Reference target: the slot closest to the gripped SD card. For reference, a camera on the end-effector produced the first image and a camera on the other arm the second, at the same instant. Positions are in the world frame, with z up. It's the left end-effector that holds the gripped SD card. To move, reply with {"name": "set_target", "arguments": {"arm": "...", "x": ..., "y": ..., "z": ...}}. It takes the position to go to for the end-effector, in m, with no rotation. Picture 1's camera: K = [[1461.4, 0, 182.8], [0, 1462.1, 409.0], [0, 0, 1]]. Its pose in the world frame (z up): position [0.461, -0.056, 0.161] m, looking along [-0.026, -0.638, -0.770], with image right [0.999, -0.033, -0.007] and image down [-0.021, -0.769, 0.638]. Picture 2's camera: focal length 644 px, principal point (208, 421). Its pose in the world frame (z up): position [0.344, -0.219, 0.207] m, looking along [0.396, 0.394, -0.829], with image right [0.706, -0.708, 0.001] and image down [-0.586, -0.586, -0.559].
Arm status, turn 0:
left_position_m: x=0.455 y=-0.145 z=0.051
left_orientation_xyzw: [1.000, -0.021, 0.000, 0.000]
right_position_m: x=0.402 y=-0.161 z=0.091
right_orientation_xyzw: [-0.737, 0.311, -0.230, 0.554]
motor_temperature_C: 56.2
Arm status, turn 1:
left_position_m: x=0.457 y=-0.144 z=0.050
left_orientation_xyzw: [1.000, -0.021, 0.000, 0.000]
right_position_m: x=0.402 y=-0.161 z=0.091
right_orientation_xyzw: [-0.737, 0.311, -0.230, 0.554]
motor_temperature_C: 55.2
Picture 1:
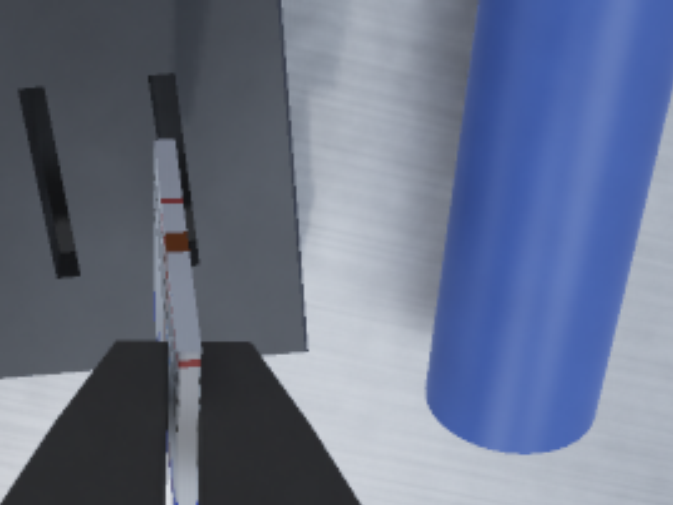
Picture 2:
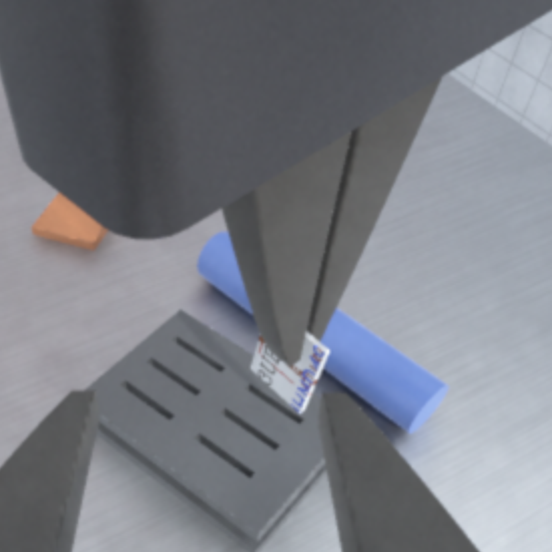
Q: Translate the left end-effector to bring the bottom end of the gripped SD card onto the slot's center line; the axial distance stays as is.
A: {"name": "set_target", "arguments": {"arm": "left", "x": 0.458, "y": -0.143, "z": 0.050}}
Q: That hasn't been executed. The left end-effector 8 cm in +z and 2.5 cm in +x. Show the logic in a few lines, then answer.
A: Now at x=0.457 y=-0.144 z=0.050
Move by x=0.025 y=0.000 z=0.080
x: 0.457 + 0.025 = 0.482
y: -0.144 + 0.000 = -0.144
z: 0.050 + 0.080 = 0.130
Final answer: {"name": "set_target", "arguments": {"arm": "left", "x": 0.482, "y": -0.144, "z": 0.130}}
